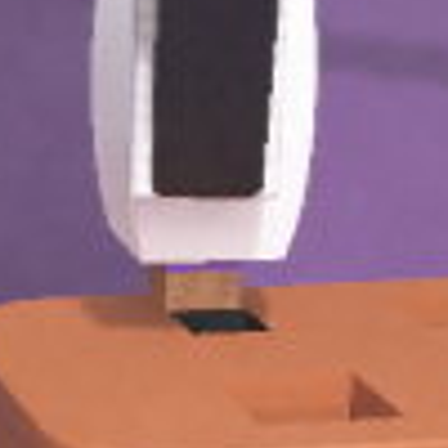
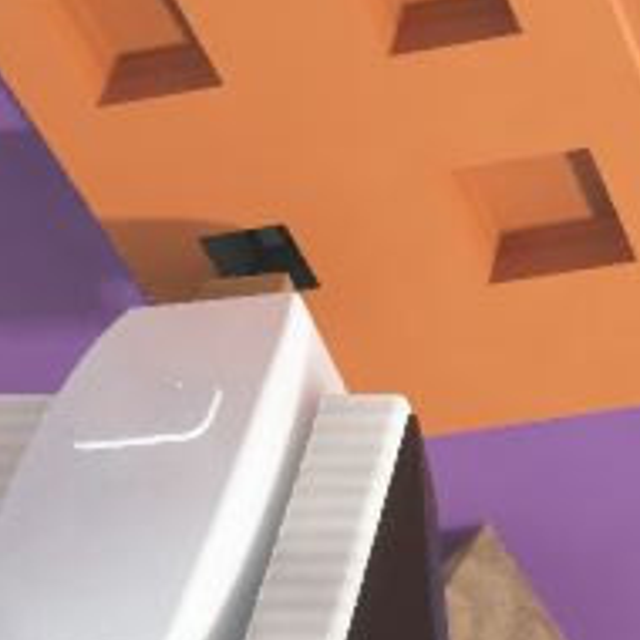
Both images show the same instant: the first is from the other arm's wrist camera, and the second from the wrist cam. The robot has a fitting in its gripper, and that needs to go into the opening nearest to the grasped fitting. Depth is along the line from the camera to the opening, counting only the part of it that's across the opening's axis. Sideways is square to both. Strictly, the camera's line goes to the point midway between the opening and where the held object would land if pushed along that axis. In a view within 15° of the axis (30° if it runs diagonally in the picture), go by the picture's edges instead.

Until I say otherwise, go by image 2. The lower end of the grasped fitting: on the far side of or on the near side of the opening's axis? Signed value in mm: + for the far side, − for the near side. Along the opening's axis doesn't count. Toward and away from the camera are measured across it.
2.1

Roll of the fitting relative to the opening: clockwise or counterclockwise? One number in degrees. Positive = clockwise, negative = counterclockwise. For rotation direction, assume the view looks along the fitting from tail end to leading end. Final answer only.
4.0

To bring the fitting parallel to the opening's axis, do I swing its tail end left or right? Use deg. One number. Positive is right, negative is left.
0.0

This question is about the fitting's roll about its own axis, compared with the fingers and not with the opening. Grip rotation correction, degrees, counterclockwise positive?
-8.4°

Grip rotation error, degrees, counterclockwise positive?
+8.4°
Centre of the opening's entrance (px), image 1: (220, 321)
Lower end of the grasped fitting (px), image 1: (193, 299)
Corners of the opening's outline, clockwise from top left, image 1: (168, 312), (246, 308), (272, 330), (193, 335)
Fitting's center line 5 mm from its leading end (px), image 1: (195, 245)
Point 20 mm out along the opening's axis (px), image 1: (228, 99)
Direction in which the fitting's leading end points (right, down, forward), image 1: [0.00, 0.96, 0.26]
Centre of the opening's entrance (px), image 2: (259, 262)
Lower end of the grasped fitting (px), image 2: (261, 304)
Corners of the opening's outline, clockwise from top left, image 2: (196, 237), (284, 223), (322, 287), (236, 301)
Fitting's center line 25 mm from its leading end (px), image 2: (154, 590)
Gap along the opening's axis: 2.0 mm
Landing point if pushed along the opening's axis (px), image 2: (269, 284)
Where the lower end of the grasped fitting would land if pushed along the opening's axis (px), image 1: (192, 321)

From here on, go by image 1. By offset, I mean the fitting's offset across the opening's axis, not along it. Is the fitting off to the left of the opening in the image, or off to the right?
It's off to the left.
